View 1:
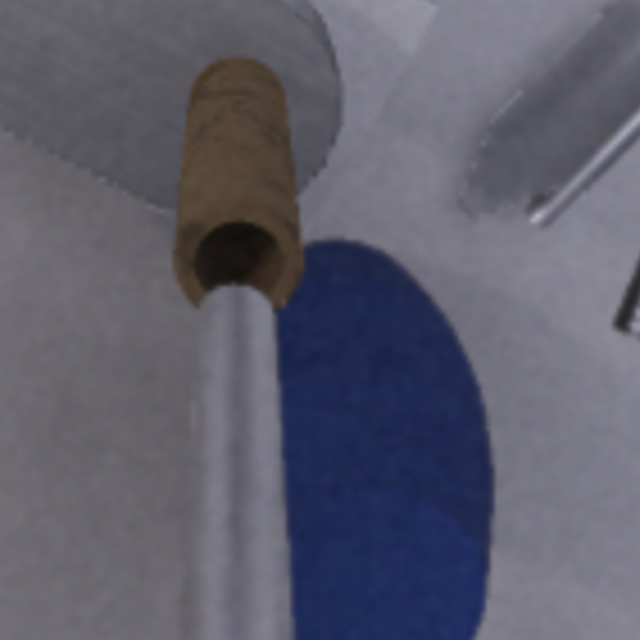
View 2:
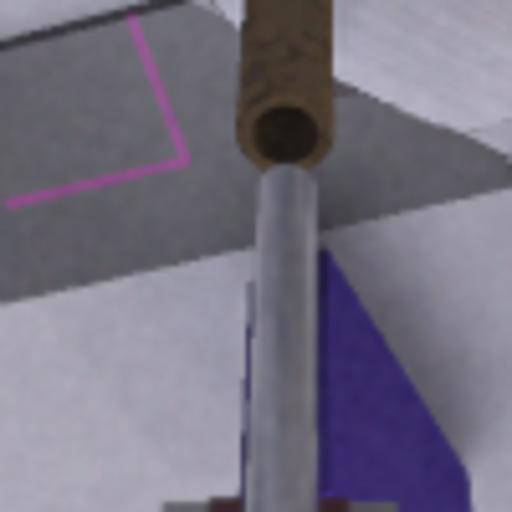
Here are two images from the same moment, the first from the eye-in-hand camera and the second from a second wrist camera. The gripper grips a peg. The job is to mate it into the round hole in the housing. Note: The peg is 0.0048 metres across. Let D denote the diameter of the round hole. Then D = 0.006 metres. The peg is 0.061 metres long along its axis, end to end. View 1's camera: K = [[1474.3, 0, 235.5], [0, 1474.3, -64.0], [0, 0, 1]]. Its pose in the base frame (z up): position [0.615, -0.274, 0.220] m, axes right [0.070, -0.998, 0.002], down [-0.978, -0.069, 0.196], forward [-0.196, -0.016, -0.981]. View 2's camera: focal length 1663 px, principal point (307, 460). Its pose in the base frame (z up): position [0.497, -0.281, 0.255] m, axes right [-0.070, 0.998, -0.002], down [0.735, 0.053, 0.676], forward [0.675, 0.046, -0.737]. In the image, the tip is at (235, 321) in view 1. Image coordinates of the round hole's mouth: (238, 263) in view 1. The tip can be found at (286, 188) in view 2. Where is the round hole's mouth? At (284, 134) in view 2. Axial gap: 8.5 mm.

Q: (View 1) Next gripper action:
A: It's lined up and straight, so guide it straight in.
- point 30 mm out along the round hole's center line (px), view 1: (241, 530)
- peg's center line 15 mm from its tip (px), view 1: (235, 456)
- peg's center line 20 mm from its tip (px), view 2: (283, 336)
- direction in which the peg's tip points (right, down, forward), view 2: [0.00, -0.67, 0.74]
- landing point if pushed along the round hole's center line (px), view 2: (287, 134)
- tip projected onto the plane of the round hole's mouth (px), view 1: (235, 263)

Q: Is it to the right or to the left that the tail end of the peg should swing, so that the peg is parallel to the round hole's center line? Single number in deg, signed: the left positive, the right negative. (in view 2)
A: 0.1

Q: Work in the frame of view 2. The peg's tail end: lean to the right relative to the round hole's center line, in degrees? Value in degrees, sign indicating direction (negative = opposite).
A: 0.1
